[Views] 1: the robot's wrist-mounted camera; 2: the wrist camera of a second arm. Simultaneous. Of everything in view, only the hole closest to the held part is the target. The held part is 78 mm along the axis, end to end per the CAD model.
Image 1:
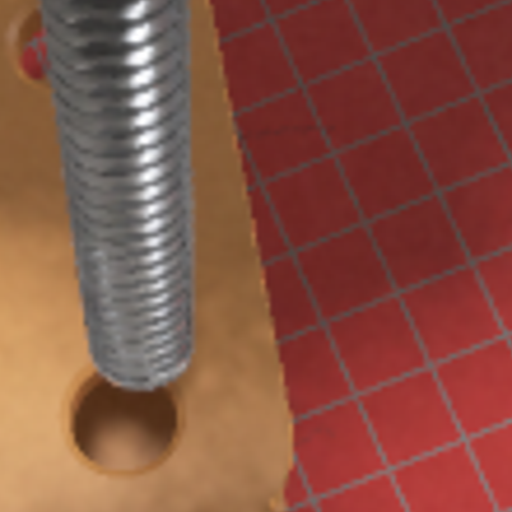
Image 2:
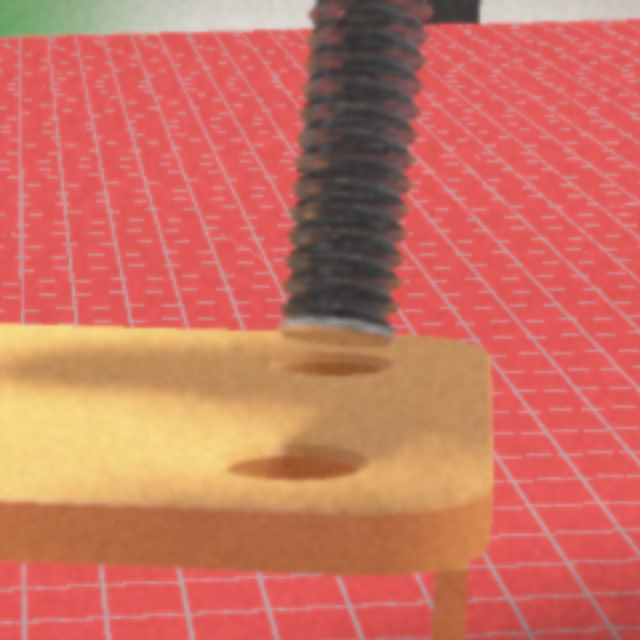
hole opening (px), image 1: (122, 415)

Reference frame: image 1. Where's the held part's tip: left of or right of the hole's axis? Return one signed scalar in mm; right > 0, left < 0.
+3

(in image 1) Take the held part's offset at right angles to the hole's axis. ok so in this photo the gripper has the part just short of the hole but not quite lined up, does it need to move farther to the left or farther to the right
farther to the left
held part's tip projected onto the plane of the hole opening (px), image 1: (146, 373)
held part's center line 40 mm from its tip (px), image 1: (121, 86)

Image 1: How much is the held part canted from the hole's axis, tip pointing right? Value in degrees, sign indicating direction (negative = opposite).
-1
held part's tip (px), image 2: (335, 338)
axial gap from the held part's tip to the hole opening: 11 mm
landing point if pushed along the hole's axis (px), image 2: (332, 451)

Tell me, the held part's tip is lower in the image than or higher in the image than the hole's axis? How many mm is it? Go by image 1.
higher, 5 mm

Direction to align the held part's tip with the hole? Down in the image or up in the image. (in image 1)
down
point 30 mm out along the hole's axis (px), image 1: (100, 344)
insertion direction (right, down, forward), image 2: [0.00, 0.93, 0.37]
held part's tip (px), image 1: (141, 347)

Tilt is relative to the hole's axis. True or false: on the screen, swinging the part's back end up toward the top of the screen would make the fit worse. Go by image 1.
True

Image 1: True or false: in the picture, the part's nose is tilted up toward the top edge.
False
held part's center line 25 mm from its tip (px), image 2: (363, 76)
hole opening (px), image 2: (292, 461)
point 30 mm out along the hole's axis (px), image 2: (299, 140)

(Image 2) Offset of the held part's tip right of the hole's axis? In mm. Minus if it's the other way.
+4

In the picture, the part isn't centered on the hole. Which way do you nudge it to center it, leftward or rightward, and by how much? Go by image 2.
Leftward, 4 mm
